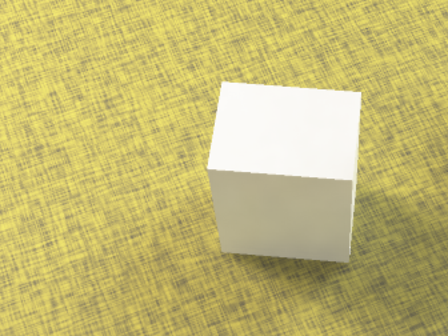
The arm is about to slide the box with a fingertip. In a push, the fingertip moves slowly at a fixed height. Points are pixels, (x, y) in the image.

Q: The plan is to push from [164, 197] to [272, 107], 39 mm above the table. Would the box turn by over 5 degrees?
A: Yes
